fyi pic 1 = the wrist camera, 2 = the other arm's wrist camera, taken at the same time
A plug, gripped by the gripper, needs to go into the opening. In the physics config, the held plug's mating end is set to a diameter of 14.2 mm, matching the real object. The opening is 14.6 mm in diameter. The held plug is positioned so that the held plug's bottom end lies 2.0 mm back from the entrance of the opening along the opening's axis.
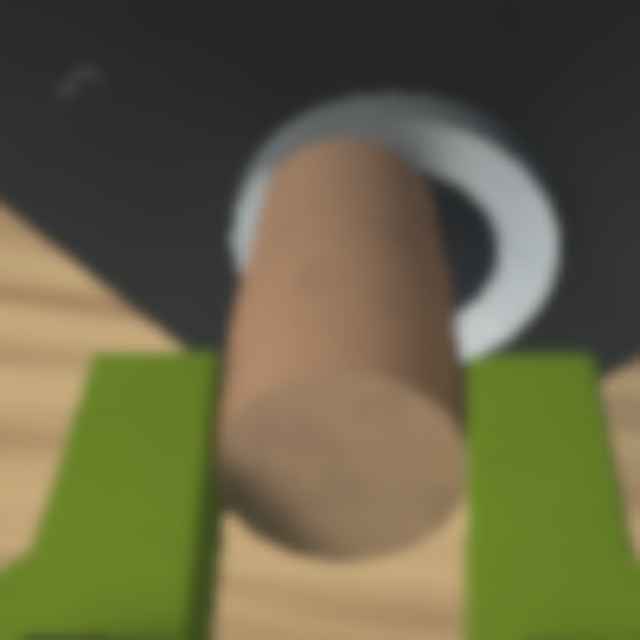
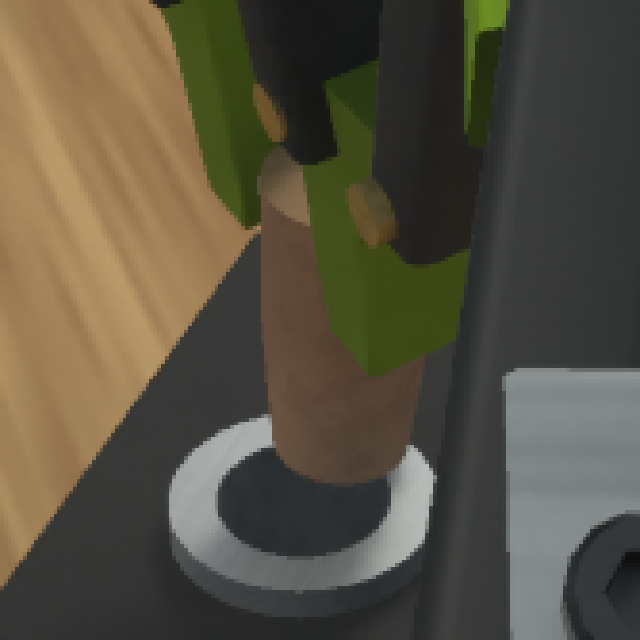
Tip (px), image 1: [348, 210]
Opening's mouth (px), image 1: [395, 250]
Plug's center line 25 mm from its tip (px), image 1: [342, 458]
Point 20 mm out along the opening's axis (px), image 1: [385, 452]
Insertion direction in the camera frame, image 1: [0.02, -0.72, 0.69]
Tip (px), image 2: [340, 438]
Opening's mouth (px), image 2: [303, 497]
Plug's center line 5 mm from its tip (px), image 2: [343, 390]
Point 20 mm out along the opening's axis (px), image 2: [297, 297]
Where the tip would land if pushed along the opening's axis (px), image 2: [341, 457]
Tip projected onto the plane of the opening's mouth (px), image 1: [349, 192]

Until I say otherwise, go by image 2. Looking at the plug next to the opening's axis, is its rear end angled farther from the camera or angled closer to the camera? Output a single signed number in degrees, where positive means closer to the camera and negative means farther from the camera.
1

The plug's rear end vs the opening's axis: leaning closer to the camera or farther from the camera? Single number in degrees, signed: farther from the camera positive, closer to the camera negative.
-1

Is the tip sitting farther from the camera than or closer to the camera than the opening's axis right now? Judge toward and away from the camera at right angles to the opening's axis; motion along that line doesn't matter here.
Farther

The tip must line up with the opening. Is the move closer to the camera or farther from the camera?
Closer

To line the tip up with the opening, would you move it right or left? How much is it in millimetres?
Left, 3.2 mm

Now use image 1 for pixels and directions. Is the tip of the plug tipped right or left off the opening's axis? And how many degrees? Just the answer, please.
Left, 2°

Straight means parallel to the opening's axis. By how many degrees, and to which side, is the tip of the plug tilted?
2° to the left
